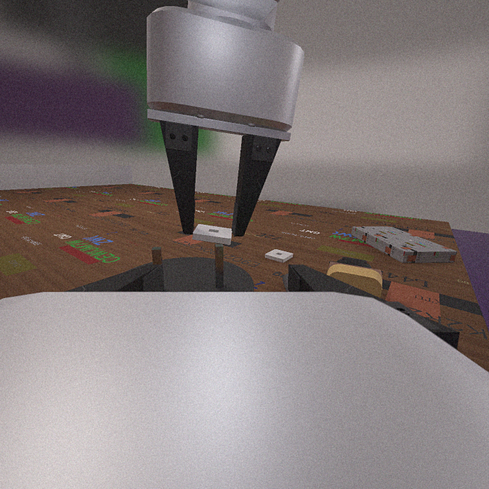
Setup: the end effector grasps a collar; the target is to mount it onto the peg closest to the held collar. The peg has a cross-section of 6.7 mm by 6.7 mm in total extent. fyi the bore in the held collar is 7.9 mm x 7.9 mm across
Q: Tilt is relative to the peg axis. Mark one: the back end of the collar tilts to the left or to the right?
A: right

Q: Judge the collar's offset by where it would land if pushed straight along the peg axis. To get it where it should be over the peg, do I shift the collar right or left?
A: right

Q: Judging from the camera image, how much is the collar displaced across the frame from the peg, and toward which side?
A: 5 mm toward the left

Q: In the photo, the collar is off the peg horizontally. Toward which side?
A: The left side
